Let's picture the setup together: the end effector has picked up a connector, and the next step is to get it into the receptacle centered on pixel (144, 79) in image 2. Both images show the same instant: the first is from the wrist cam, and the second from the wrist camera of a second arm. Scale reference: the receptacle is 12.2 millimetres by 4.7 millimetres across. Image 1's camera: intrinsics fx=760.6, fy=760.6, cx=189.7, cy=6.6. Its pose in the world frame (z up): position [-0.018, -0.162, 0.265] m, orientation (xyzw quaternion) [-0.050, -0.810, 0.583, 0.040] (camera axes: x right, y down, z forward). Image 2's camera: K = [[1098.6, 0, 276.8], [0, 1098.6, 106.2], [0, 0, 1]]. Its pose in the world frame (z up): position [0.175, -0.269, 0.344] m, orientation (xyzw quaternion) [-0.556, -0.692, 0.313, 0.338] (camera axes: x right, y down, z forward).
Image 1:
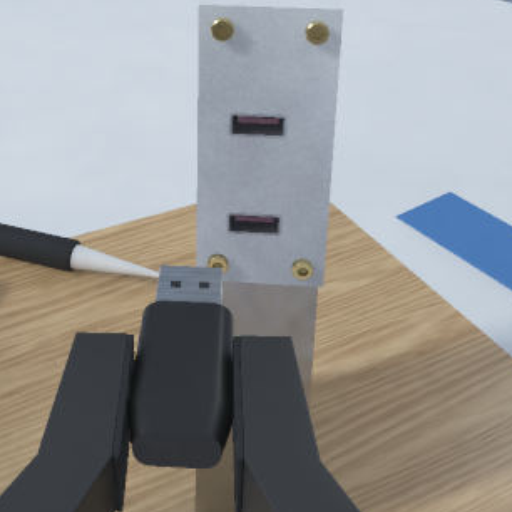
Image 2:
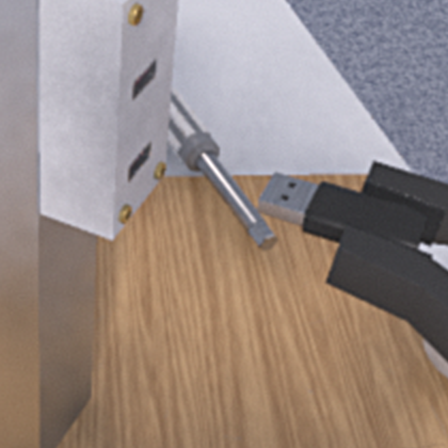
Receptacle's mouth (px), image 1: (257, 125)
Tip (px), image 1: (191, 275)
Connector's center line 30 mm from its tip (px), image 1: (181, 398)
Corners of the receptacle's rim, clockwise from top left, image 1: (232, 115), (284, 117), (283, 135), (231, 133)
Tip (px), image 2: (265, 191)
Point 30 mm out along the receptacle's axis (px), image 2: (251, 114)
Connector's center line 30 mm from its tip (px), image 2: (382, 227)
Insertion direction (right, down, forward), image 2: [-0.93, -0.30, 0.23]
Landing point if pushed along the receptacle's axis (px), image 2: (120, 141)
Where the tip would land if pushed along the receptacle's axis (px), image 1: (205, 168)
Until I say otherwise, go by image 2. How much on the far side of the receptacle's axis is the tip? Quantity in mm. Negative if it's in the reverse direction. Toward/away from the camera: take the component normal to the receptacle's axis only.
-1.8
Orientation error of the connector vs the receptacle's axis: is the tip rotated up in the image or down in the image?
Down
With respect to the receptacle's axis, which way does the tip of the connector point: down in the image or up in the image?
Down
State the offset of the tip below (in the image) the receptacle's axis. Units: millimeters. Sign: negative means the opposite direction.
17.1
